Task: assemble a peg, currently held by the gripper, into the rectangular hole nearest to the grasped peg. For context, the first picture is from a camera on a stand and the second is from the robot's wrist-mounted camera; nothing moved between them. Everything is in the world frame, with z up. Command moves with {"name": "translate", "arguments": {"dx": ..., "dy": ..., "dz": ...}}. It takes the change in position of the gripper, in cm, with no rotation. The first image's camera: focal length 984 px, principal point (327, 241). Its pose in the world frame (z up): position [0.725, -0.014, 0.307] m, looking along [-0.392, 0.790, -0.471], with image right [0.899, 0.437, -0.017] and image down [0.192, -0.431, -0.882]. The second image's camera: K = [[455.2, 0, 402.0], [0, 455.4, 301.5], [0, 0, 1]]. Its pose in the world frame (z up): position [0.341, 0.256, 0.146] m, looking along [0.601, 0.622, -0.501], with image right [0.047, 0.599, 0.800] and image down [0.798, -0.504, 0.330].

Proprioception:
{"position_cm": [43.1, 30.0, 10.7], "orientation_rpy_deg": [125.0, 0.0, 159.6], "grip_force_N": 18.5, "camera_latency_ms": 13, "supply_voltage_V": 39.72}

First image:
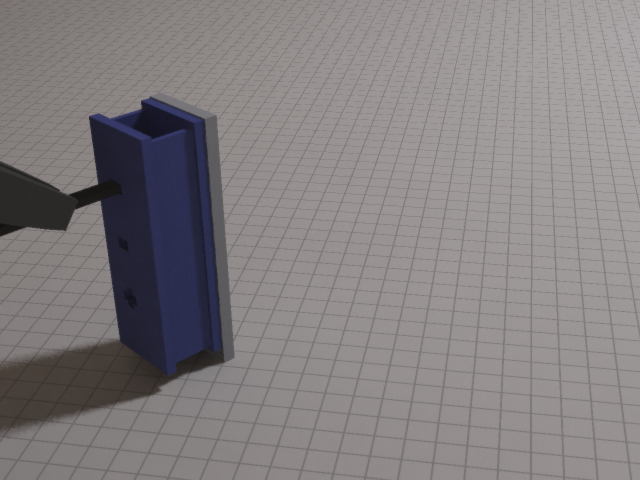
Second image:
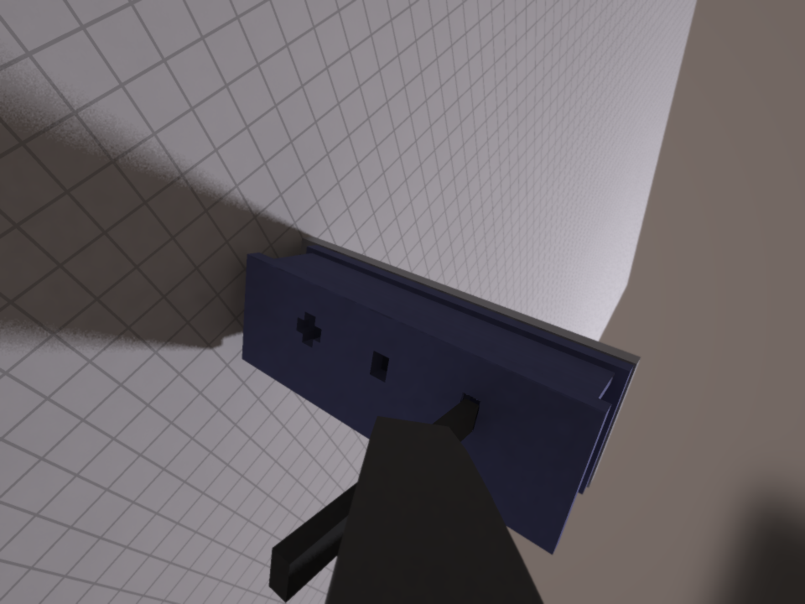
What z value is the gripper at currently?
10.7 cm
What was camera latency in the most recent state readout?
13 ms
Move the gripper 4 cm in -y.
{"name": "translate", "arguments": {"dx": 0.0, "dy": -4.0, "dz": 0.0}}
